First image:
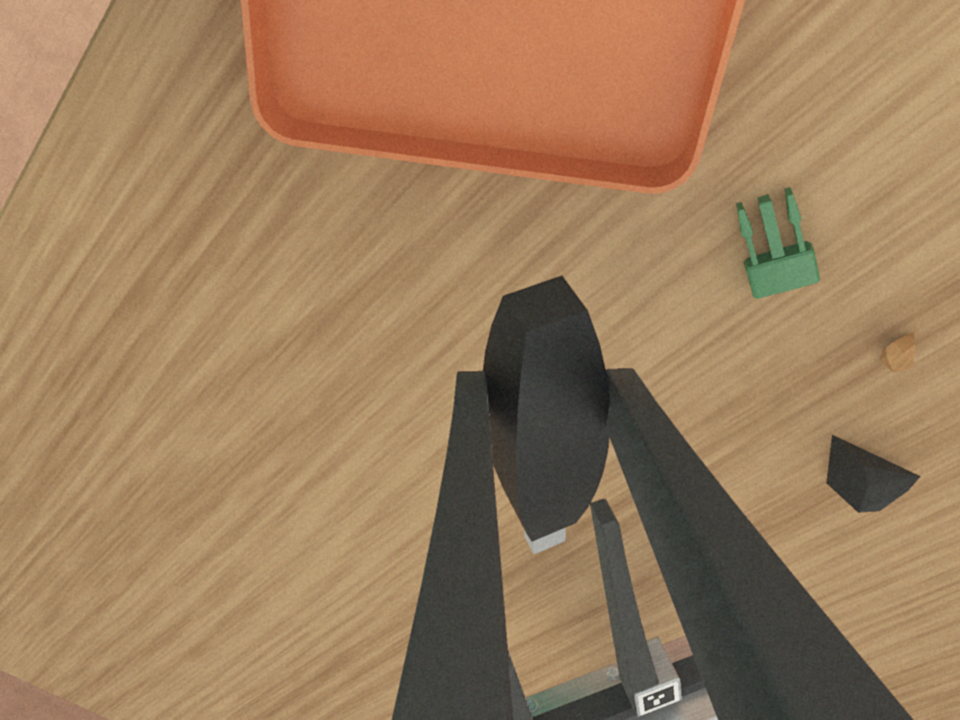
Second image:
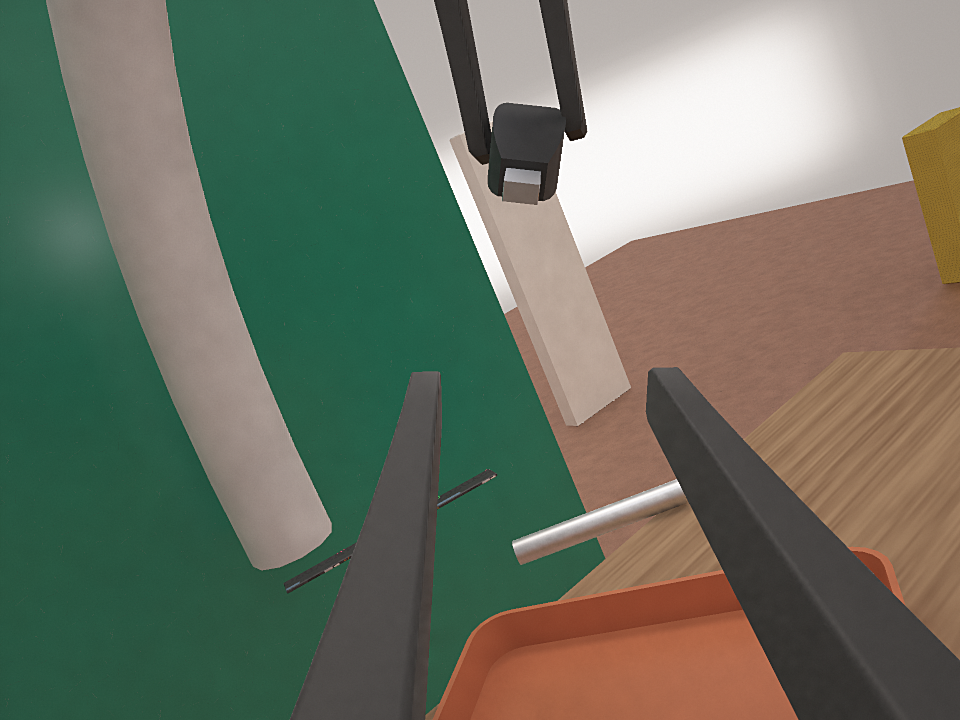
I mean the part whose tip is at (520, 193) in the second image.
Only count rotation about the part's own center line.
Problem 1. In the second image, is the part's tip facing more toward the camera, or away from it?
toward

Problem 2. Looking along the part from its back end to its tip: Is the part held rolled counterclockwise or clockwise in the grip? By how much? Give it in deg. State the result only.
21.8° counterclockwise

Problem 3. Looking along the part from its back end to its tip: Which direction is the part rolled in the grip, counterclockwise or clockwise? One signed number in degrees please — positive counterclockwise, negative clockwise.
21.8

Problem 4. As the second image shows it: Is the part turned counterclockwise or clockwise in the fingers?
clockwise
